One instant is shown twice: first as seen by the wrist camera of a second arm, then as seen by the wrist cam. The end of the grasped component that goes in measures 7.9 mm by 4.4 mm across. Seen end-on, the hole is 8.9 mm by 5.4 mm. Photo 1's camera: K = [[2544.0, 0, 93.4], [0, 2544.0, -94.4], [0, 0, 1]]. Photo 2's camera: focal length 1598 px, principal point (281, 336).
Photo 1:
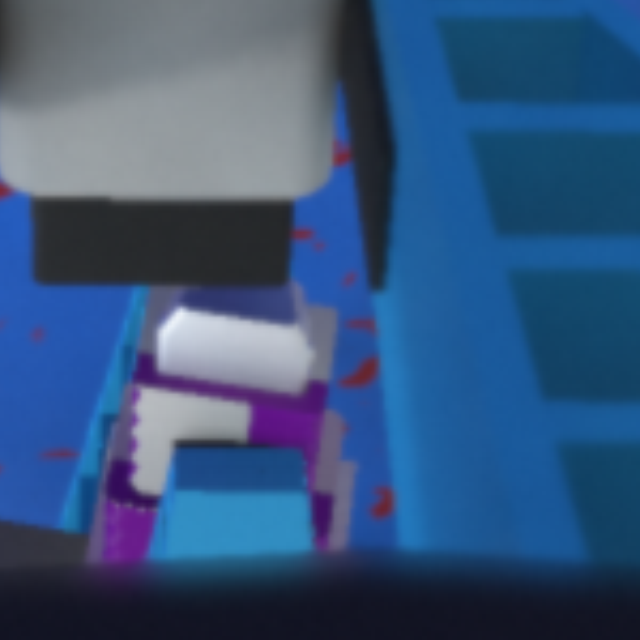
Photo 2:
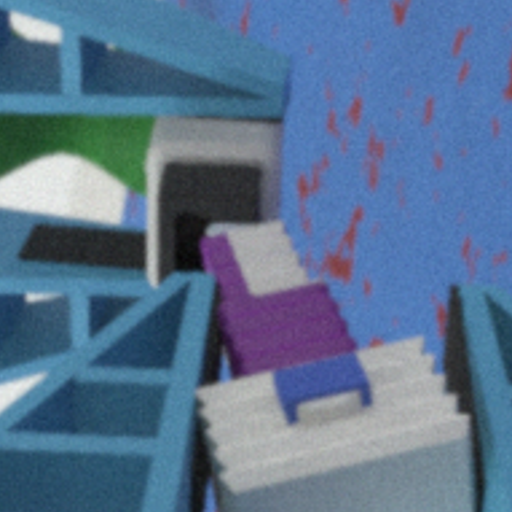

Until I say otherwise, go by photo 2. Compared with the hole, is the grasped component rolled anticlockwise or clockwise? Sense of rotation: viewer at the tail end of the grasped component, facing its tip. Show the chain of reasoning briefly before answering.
Across its tip, its midline runs from (217, 257) to (258, 248)
Matched to the hole, that would run from (217, 254) to (258, 251)
So it's rolled about 10° anticlockwise
Answer: Anticlockwise
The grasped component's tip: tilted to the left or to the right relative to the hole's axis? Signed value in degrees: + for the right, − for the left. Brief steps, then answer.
Tip at (238, 253)
30 mm back along its center line: (330, 475)
If it were straight, that would be at (213, 477)
The difference has a component of 115.8 px to the right
At about 15.97 px/mm, that's 115.8 / 15.97 = 7.3 mm
Its tail end leans asin(7.3 / 30) = 14° that way, so its tip points to the left
Answer: -14
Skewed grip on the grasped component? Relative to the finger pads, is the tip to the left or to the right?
Left
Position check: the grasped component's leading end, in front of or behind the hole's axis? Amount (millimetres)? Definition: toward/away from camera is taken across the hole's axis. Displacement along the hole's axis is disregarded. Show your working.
Photo 2: tip at (238, 253), hole at (207, 260)
Photo 1: tip at (241, 290), hole at (159, 230)
Let g be the gap along the axis, d the offset away from photo 2's camera, and s the offset to the right in photo 2
s ≈ 2.4 mm
In photo 2 it looks -1.0 mm out along the axis: 0.47 g + 0.88 d - 0.02 s = -1.0
In photo 1 it looks 2.8 mm out along the axis: 0.74 g + 0.09 d - 0.67 s = 2.8
Solving: g = 6.5 mm, d = -4.6 mm
Answer: 4.6 mm in front
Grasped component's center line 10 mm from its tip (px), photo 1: (231, 393)
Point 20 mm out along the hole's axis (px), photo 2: (188, 390)
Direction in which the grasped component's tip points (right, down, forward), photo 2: [-0.21, -0.51, 0.84]
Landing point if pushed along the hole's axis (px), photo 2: (242, 216)
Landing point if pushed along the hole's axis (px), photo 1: (246, 191)
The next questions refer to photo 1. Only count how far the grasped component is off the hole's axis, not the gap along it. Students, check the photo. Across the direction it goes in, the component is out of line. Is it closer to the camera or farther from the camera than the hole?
Farther
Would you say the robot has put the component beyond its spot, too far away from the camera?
Yes
